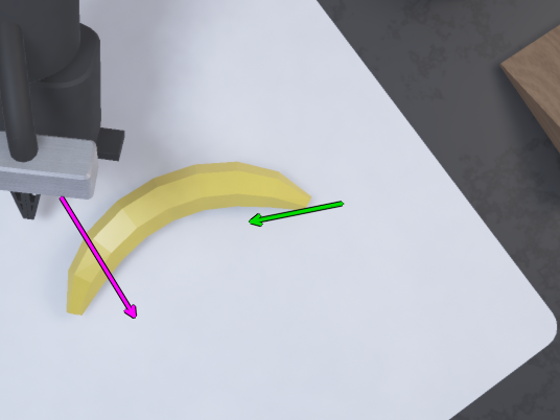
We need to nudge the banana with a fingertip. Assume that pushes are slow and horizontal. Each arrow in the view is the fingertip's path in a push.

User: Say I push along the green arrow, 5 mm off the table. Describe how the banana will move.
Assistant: It slides along with almost no turn.
